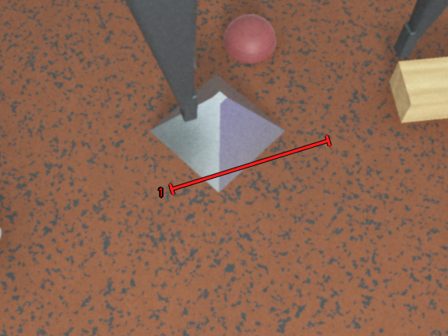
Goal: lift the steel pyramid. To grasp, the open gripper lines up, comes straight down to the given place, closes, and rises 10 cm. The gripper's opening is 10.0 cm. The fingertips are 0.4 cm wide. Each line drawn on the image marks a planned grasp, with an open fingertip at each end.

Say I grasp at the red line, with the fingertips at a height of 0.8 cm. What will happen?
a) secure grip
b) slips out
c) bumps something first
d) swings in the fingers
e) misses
b
